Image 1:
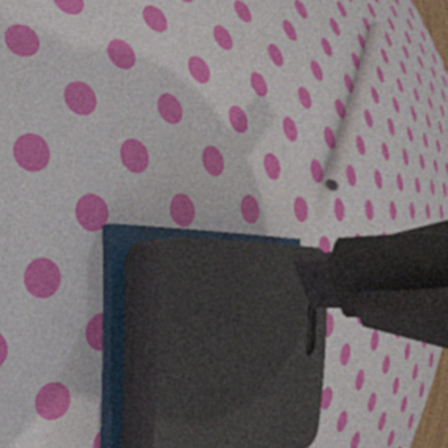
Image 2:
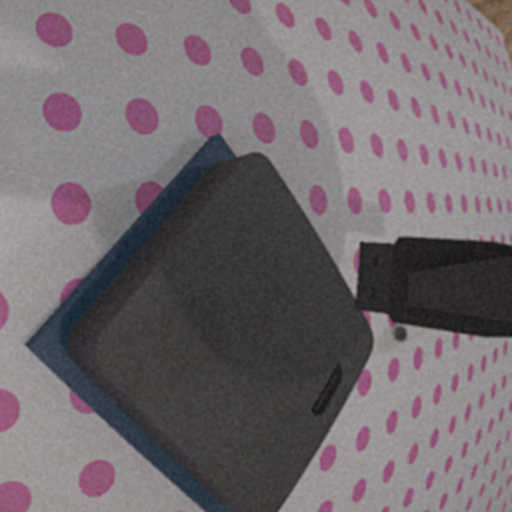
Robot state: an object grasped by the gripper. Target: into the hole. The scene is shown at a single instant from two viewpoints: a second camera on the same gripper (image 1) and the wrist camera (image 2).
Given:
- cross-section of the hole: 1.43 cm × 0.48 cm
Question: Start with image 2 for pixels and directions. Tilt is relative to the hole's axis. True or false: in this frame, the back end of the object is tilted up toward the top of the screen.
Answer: False
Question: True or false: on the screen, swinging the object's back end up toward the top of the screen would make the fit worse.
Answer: False
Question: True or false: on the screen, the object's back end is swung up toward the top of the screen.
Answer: False
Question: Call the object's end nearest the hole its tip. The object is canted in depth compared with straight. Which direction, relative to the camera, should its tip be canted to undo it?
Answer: Away from the camera
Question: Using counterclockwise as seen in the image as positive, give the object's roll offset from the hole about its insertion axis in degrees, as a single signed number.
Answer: 44
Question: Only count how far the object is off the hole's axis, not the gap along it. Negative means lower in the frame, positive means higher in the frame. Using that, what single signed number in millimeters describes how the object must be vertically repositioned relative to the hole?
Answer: -26.2 mm
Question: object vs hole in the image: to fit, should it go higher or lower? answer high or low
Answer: low
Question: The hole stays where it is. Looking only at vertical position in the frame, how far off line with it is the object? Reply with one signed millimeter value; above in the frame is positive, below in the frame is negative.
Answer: +26.2 mm
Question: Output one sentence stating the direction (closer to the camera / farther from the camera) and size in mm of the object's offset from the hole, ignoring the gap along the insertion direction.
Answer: The object is 10.6 mm closer to the camera.
